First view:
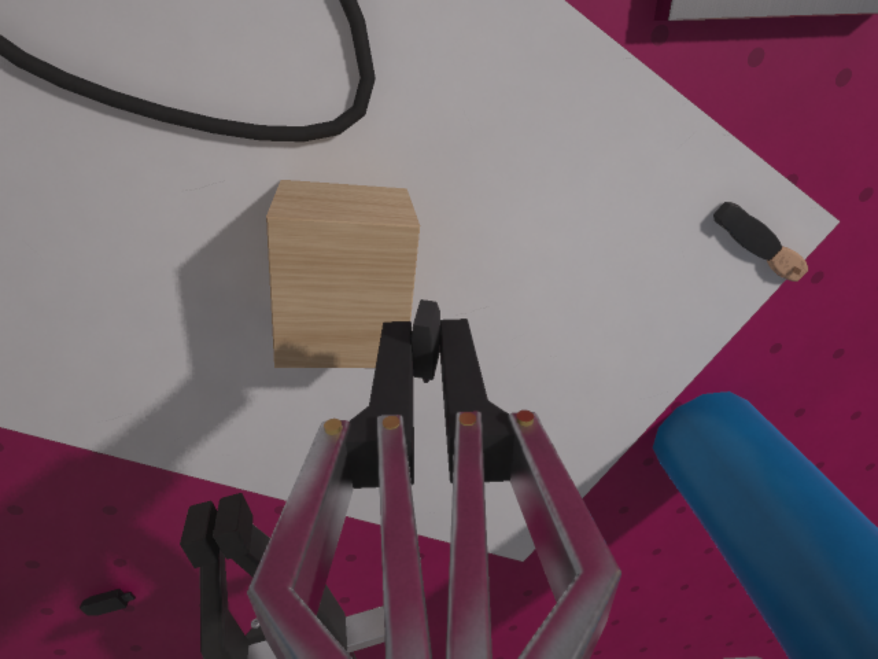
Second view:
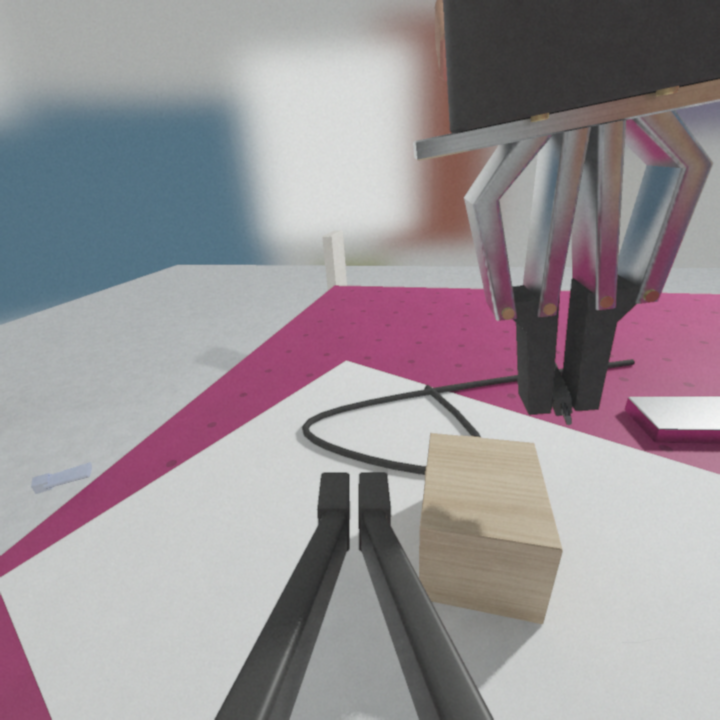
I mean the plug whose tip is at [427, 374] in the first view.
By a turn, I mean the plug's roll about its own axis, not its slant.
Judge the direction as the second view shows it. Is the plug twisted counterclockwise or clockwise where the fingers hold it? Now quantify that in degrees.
Counterclockwise, 13.8 deg

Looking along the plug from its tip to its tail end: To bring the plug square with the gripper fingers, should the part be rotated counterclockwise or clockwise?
Clockwise

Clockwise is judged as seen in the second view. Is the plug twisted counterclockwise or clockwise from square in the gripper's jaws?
Counterclockwise

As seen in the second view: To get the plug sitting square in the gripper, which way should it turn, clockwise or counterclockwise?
Clockwise
